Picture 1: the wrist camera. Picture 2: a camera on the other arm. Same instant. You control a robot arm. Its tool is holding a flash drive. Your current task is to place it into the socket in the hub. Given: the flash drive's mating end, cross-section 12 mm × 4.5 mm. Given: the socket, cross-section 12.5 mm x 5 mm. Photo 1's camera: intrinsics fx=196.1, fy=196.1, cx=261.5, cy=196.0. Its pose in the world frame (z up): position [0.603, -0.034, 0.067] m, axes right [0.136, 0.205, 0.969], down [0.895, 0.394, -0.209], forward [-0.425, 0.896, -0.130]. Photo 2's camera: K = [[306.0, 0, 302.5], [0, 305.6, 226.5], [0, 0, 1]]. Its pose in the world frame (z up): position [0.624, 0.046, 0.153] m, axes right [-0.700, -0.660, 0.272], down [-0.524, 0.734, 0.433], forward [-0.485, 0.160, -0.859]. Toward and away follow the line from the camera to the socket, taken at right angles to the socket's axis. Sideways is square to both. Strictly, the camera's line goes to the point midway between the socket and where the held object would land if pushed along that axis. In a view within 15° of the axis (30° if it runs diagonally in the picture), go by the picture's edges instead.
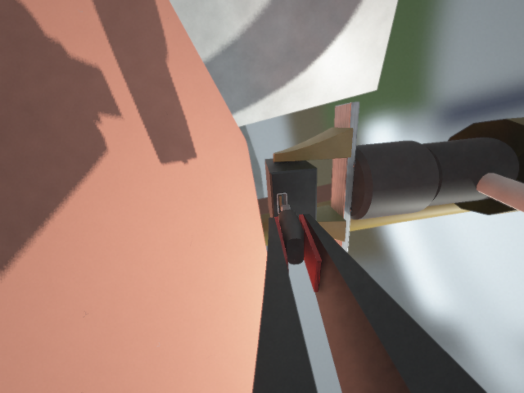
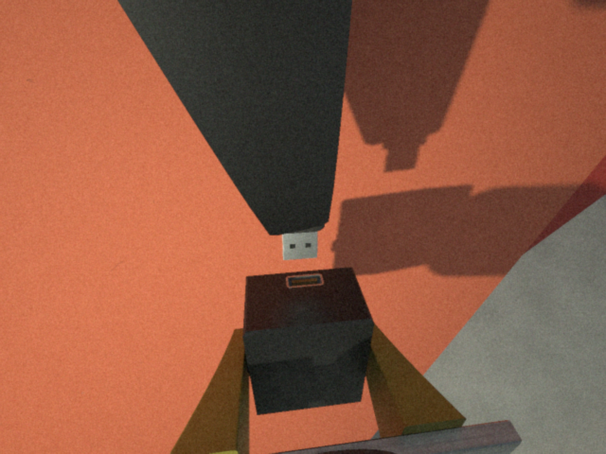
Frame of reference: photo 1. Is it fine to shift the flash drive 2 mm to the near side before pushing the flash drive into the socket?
No. Swing the flash drive's rear end 2° right, pivoting on its tip. Then make that move, and guide it straight in.
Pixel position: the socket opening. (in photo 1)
(282, 203)
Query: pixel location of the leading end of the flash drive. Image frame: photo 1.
(285, 214)
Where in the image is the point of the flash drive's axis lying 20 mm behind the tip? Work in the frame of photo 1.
(290, 232)
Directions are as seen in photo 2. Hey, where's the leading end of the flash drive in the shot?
(299, 255)
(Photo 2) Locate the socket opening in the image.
(304, 280)
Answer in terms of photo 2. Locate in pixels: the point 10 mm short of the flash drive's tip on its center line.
(299, 231)
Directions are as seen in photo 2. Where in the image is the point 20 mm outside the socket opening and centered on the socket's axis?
(304, 236)
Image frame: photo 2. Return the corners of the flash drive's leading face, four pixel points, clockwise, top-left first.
(282, 253), (315, 251), (317, 258), (283, 260)
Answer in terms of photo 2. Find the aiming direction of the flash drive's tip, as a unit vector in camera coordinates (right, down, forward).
[0.01, 0.87, 0.50]
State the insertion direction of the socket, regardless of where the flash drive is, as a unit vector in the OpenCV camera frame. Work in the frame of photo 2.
[0.01, 0.84, 0.54]
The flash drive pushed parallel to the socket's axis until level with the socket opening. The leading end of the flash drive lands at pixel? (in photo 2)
(300, 280)
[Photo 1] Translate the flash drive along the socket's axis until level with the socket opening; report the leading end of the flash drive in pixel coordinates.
(282, 206)
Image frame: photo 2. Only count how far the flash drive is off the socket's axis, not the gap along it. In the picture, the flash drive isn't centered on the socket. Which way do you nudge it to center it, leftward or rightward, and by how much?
Rightward, 2 mm
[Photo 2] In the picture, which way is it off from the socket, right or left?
left
